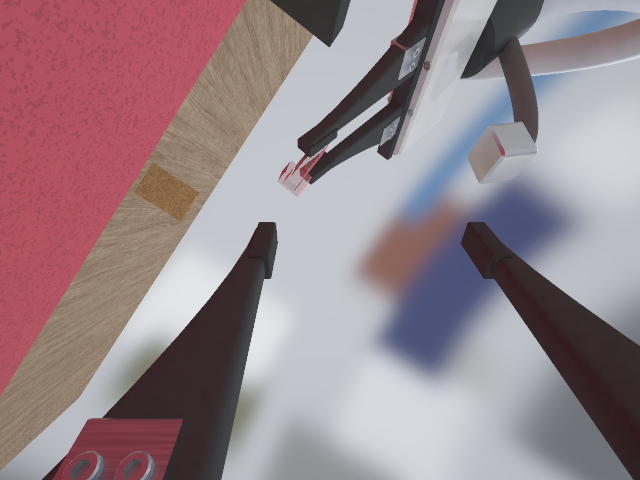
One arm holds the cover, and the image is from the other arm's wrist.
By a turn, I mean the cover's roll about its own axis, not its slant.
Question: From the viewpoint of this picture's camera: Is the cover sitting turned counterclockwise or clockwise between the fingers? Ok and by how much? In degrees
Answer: 20 degrees clockwise

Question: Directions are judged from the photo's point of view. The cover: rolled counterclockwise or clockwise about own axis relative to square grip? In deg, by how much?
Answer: 20 degrees clockwise

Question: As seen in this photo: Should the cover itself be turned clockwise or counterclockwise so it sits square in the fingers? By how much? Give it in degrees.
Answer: 20 degrees counterclockwise
